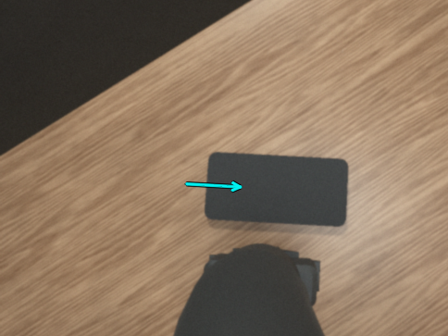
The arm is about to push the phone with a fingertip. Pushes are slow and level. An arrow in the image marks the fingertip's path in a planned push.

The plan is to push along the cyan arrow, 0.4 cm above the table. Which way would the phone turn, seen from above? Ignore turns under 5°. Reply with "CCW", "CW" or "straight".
straight
